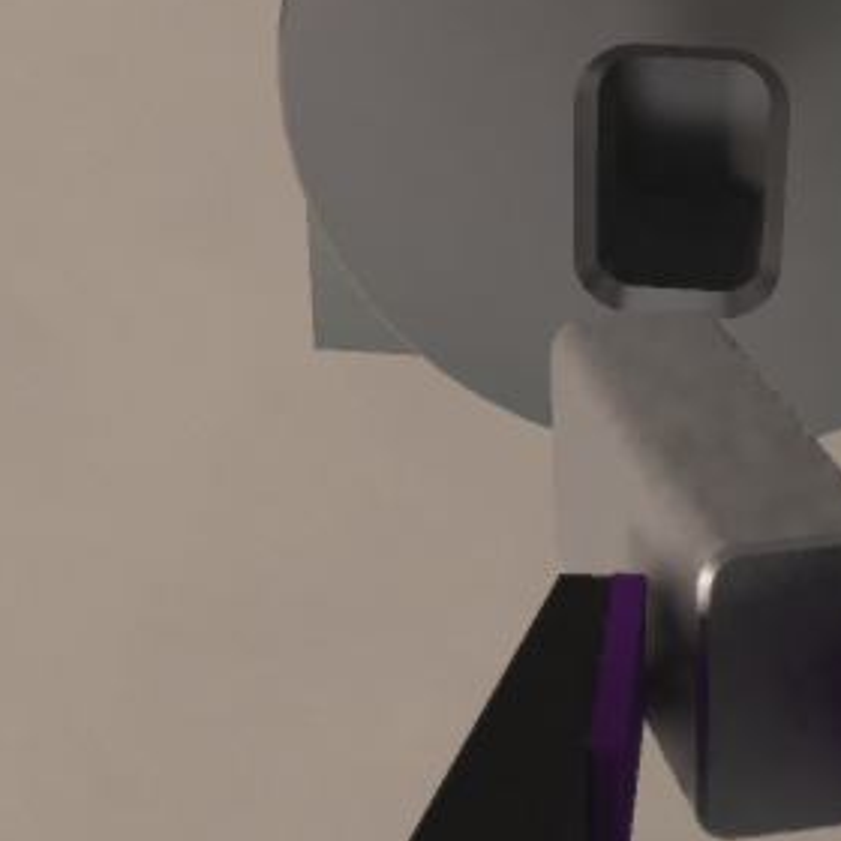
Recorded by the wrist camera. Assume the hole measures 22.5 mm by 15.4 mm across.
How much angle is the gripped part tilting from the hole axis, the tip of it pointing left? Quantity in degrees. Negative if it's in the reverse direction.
18
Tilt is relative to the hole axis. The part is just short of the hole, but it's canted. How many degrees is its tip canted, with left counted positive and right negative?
+18°
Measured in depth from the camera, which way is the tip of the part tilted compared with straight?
Away from the camera
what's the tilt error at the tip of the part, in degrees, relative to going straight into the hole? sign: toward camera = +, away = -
-11°
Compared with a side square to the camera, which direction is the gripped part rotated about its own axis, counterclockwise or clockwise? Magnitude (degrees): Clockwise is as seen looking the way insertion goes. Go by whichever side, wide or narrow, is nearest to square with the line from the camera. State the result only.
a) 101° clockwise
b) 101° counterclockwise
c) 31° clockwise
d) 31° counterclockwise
c
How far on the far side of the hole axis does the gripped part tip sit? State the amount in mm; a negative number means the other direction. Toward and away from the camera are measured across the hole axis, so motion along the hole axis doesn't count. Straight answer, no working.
0.2
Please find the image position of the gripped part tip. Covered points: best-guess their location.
(635, 437)
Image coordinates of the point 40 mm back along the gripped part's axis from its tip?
(796, 682)
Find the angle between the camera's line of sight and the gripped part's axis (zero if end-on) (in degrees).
26°
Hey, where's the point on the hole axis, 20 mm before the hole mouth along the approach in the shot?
(660, 283)
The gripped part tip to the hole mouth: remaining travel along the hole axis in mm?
45.6 mm
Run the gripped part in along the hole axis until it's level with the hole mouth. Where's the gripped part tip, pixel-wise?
(682, 188)
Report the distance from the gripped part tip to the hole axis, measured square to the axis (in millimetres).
0.4 mm
